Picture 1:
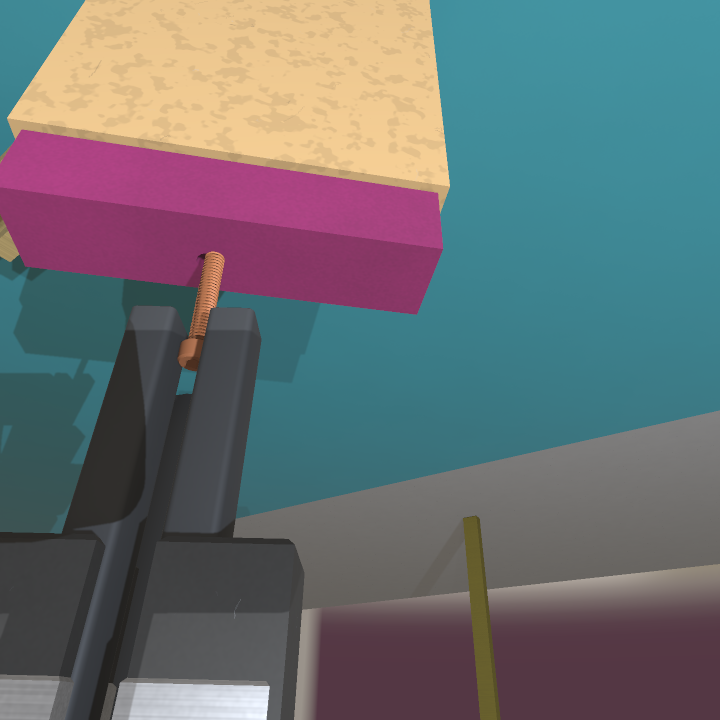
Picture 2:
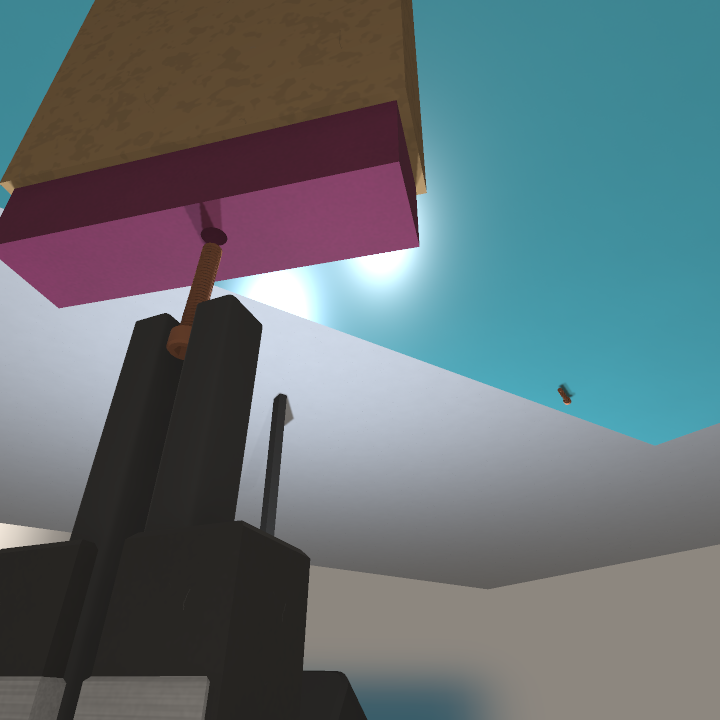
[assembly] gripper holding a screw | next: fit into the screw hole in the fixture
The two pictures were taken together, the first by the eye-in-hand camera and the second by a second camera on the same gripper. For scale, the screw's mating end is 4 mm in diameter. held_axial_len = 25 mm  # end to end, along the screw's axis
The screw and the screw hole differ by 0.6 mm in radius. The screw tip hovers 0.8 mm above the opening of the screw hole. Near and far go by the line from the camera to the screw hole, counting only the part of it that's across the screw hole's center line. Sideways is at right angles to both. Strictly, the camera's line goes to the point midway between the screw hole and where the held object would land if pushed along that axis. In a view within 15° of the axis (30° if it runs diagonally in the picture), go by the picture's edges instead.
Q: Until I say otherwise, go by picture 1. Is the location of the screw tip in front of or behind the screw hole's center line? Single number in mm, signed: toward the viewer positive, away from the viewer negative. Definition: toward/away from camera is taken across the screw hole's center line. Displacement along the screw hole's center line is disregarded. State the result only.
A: 2.7
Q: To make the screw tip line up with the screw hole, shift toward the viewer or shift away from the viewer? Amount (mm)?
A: away, 2.7 mm
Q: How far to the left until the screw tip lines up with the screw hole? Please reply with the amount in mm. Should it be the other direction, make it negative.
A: 0.9
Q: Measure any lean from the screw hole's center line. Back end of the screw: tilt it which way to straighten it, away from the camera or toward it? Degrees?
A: Toward the camera, 3.0°
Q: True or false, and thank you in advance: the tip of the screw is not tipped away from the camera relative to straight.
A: True
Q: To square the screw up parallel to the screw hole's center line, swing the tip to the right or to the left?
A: right
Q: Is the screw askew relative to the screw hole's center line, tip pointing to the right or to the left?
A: left
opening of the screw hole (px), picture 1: [209, 262]
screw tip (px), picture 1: [215, 257]
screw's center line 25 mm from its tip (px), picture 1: [194, 363]
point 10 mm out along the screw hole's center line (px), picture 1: [200, 299]
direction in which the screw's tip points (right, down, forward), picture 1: [0.01, -0.86, 0.51]
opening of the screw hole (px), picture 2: [214, 236]
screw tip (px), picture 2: [212, 249]
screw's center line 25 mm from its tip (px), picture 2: [184, 351]
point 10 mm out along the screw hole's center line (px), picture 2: [206, 275]
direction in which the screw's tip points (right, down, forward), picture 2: [0.05, -0.82, 0.57]
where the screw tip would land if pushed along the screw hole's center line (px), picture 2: [213, 246]
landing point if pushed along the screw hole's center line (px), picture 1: [215, 254]
